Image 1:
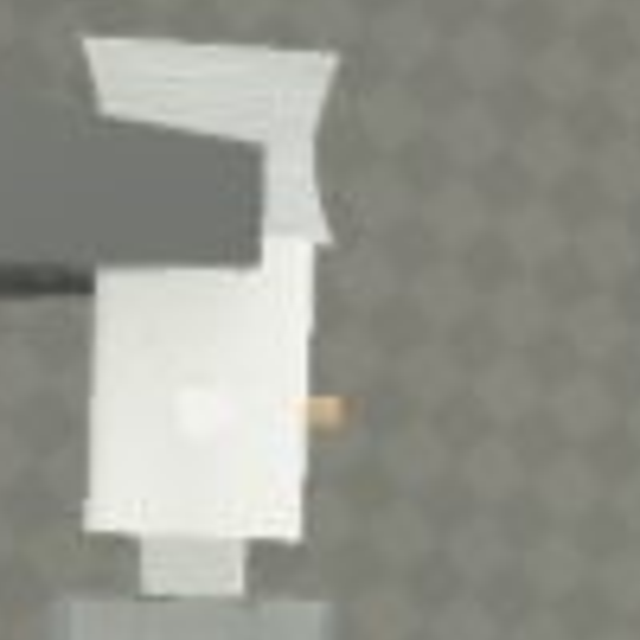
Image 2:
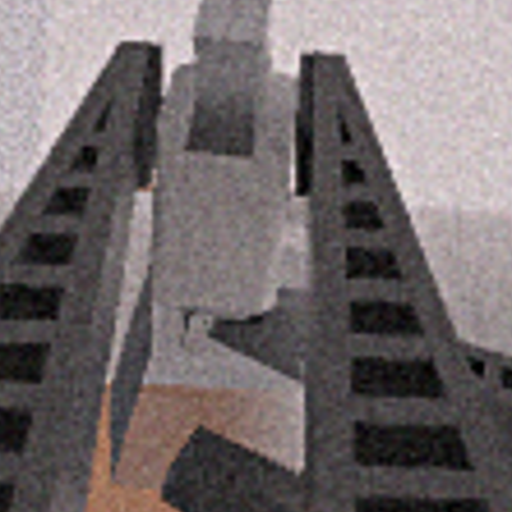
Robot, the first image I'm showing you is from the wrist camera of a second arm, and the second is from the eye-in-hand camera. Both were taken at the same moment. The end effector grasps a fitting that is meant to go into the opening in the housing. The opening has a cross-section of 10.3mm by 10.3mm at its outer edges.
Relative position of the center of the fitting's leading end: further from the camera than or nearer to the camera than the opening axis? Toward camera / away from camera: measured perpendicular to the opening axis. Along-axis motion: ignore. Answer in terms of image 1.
Further
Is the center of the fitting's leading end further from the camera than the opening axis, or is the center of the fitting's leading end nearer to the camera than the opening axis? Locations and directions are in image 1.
Further
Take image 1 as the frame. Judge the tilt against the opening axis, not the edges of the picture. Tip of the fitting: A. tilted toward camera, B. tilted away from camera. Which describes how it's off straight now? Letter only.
B
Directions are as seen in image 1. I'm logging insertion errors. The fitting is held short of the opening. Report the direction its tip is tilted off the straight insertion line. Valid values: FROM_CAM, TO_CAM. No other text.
FROM_CAM
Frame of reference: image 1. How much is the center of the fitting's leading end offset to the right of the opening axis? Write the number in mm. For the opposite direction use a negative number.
-0.5
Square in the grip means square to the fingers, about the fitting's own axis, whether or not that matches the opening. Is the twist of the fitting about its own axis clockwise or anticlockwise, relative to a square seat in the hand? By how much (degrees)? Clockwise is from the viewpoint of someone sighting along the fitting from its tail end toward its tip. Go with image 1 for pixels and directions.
4° clockwise
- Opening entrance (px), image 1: (195, 599)
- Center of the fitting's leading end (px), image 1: (189, 593)
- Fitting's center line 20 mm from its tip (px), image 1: (198, 365)
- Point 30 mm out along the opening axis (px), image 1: (208, 254)
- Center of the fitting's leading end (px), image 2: (216, 295)
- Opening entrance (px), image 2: (227, 296)
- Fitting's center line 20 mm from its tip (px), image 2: (225, 174)
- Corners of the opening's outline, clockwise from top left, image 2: (196, 268), (270, 276), (259, 325), (181, 317)
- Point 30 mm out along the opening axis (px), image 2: (232, 110)
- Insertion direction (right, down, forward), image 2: [-0.07, 0.87, 0.49]
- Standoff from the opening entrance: 0.5 mm
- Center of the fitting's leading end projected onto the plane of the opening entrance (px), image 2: (216, 298)
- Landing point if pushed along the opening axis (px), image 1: (189, 599)
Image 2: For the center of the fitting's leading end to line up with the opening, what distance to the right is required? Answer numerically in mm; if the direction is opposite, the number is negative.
1.4
